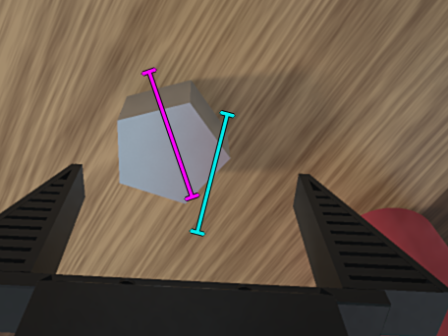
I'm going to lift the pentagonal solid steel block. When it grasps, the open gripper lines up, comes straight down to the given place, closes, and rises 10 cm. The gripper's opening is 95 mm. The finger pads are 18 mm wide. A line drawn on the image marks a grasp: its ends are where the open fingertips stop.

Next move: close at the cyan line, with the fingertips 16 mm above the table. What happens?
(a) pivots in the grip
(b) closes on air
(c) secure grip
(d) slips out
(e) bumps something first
d
